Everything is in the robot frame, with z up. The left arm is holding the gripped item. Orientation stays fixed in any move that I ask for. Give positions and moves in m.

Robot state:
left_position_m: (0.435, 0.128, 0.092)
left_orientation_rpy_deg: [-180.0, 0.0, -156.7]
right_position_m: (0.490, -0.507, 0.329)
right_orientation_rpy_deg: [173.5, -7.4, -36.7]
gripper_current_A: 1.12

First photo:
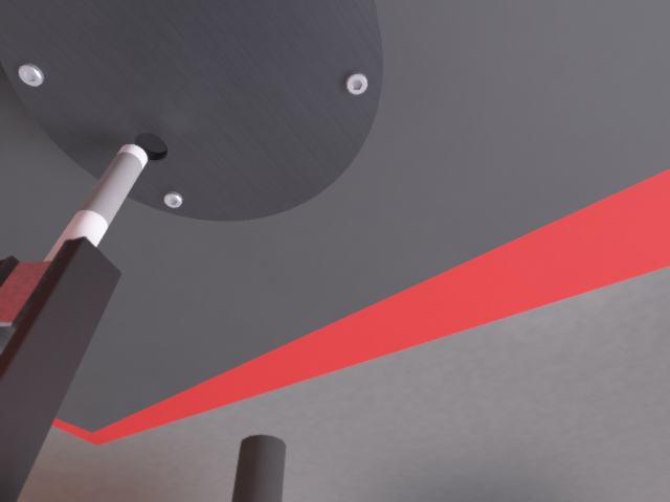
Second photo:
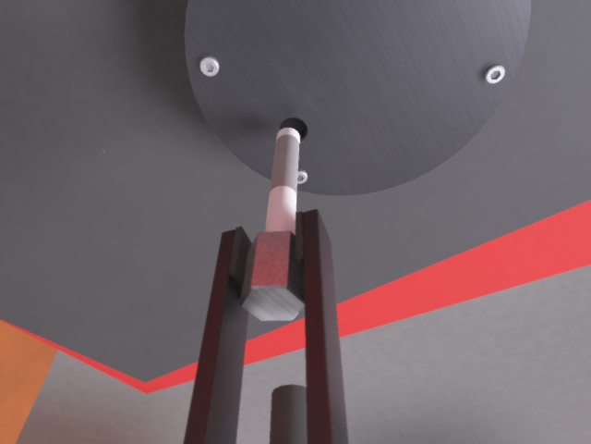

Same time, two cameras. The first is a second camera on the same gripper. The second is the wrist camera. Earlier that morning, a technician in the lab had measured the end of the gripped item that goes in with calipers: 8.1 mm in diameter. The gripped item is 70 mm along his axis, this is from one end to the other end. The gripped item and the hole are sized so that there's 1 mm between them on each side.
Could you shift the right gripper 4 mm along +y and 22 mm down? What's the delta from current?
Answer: (0.000, 0.004, -0.022)

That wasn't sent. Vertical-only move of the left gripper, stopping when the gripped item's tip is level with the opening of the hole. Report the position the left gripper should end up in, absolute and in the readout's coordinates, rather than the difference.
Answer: (0.435, 0.128, 0.083)
